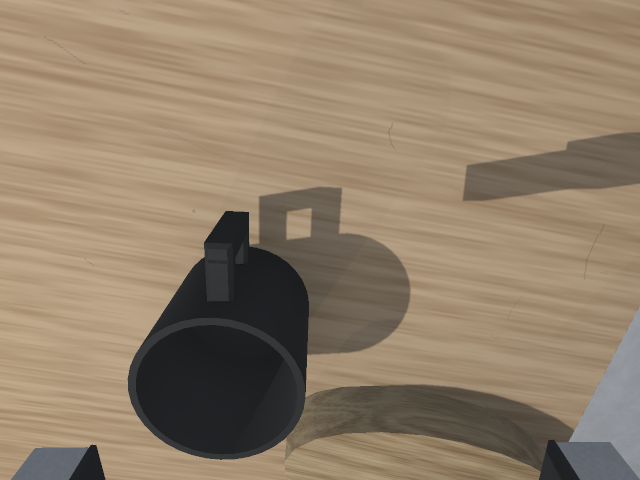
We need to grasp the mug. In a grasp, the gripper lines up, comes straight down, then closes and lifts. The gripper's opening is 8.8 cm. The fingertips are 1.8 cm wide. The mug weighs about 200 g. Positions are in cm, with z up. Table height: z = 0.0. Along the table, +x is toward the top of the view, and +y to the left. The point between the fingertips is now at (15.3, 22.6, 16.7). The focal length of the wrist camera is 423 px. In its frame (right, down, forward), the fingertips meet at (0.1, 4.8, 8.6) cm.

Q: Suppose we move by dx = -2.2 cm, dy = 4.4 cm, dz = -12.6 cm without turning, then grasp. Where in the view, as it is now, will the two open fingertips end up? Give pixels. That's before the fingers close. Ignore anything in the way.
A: (144, 286) and (320, 284)

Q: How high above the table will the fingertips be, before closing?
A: 4.1 cm

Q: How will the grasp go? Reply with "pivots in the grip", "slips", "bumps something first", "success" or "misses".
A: success
